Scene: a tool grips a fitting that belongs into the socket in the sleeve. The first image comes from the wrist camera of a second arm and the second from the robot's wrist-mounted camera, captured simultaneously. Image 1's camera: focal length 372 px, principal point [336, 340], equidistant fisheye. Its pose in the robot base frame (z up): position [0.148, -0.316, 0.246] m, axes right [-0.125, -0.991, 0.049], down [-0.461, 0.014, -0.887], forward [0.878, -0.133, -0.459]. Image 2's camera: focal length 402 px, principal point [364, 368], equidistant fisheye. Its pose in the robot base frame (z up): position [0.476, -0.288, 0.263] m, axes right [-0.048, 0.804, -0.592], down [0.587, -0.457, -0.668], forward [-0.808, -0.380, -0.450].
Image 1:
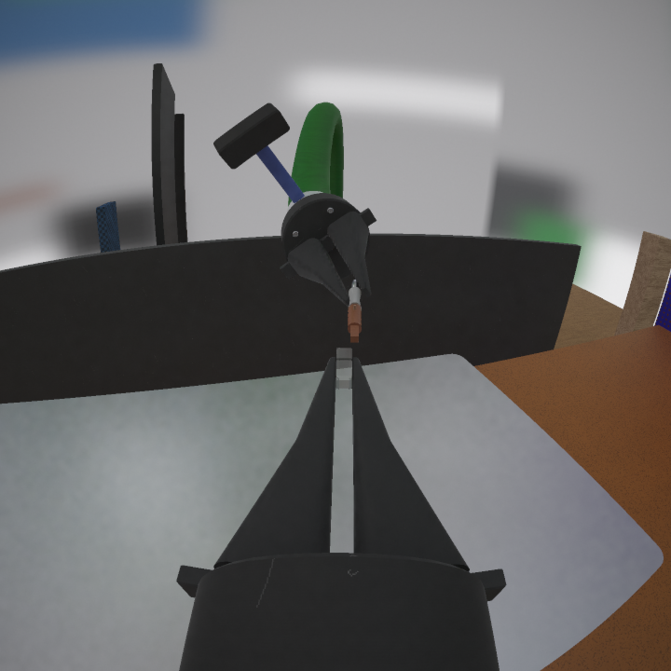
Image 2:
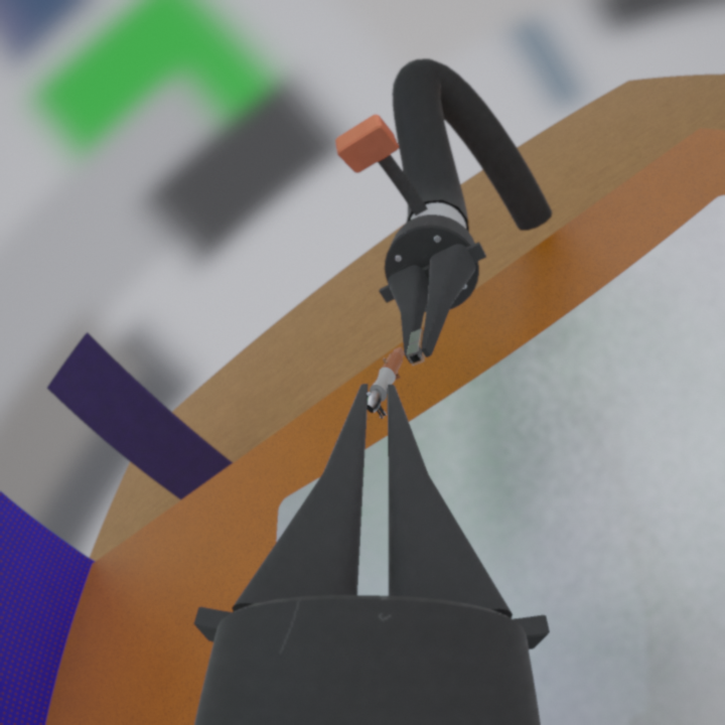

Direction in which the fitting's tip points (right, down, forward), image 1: [-0.04, 0.65, -0.76]
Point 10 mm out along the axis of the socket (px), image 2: [413, 370]

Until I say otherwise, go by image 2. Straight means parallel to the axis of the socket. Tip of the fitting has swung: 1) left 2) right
2

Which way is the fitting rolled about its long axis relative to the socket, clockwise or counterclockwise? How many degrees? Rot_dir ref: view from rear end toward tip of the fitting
Hard to tell from this view: somewhere between 26° clockwise and 5° counterclockwise. I'd look again from closer, or from another side.
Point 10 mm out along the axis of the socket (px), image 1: [344, 342]
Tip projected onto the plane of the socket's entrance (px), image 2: [399, 350]
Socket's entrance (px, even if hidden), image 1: [344, 353]
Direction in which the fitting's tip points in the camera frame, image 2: [0.30, -0.48, 0.82]
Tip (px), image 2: [399, 351]
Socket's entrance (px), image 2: [415, 358]

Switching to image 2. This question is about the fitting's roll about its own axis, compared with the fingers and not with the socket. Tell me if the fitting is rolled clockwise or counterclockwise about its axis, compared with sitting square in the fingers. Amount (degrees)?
Can't tell exactly from this view: probably between 15° counterclockwise and 46° counterclockwise. I'd look again from closer, or from another side.

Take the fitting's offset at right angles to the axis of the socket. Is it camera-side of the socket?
Yes.

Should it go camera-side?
No.

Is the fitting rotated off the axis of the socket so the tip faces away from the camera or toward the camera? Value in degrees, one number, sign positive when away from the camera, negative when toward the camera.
6

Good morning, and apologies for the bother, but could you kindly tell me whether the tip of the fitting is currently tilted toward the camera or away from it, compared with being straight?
Away
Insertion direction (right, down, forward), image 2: [0.21, -0.59, 0.78]
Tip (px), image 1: [354, 339]
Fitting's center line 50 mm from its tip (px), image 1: [354, 284]
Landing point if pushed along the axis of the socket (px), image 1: [354, 340]
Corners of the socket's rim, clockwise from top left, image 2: [409, 356], [416, 353], [421, 360], [413, 363]
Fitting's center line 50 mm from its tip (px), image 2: [371, 405]
